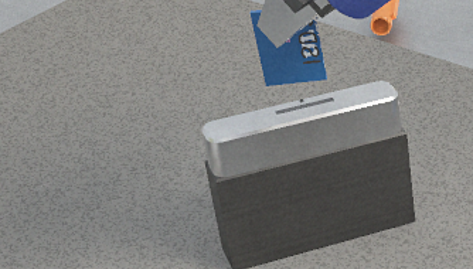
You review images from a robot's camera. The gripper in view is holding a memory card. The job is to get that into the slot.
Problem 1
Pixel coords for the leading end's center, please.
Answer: [296, 82]

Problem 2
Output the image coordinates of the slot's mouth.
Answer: [304, 105]

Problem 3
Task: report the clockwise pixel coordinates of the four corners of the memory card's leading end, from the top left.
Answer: [266, 84], [327, 77], [327, 80], [266, 86]

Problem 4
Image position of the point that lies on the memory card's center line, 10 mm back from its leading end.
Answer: [292, 59]

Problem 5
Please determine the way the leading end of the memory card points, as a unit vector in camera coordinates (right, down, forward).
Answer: [0.06, 0.77, 0.64]

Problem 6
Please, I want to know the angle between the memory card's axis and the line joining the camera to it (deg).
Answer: 61

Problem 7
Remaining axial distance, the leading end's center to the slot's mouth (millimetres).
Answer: 23 mm

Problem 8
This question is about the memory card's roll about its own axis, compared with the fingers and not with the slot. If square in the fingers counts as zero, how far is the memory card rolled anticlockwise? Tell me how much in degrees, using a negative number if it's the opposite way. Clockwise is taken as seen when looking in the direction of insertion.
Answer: 31

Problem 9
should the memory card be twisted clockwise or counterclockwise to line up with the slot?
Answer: counterclockwise

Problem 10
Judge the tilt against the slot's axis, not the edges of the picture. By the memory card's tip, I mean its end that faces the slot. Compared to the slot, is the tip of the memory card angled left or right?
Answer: Right.

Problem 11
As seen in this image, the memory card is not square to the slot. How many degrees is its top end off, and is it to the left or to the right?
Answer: 3 degrees, to the left

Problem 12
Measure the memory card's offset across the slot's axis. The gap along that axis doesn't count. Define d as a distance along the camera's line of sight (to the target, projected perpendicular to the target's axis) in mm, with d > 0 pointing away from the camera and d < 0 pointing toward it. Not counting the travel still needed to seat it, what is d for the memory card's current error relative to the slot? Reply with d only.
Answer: -22
